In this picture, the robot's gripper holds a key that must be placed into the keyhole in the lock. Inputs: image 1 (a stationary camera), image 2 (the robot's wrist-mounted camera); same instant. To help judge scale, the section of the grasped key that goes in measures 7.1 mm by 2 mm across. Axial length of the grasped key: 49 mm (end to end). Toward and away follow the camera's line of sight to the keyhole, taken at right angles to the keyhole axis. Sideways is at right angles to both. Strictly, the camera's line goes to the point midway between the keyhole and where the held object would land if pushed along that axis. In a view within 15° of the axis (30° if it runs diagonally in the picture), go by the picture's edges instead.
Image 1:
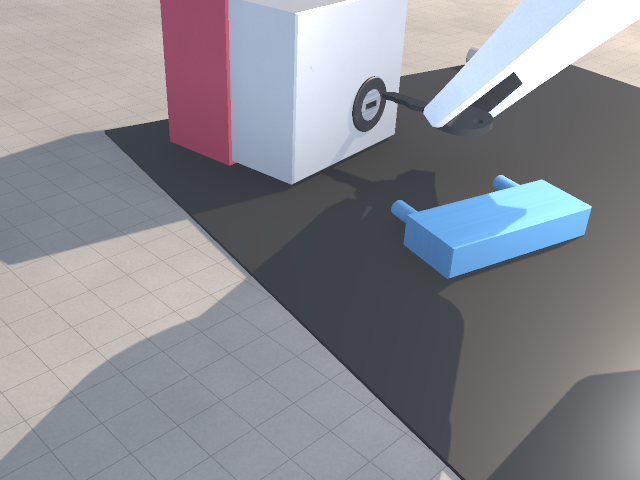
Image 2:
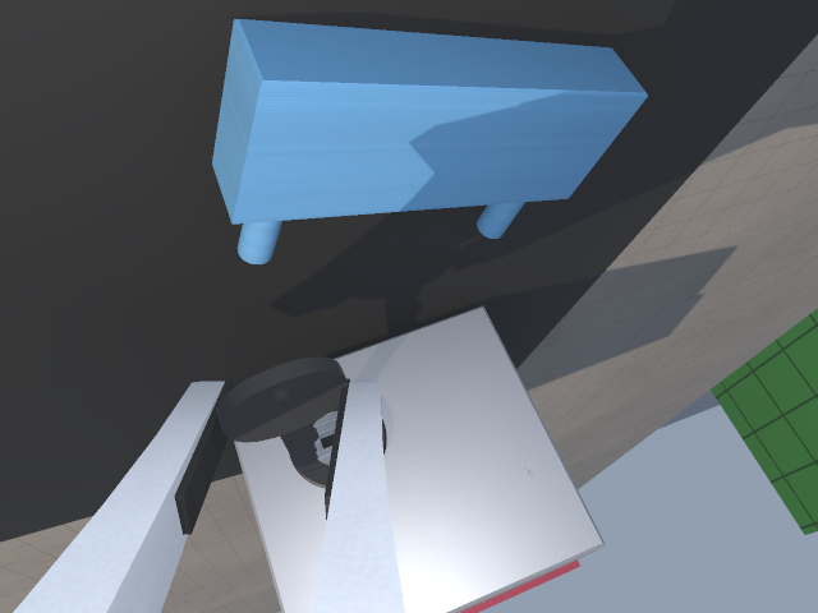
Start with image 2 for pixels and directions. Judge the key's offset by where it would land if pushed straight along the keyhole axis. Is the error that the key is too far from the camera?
No

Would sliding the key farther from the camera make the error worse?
No

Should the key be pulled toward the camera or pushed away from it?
pushed

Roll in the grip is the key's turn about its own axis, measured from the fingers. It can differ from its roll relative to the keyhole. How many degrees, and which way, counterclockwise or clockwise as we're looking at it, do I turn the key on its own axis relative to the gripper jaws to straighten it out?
24.3 degrees clockwise

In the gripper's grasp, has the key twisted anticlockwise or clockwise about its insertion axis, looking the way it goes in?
Anticlockwise

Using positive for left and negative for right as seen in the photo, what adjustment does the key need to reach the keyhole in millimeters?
-7.1 mm

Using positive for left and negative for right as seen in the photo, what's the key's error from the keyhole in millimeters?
+7.1 mm
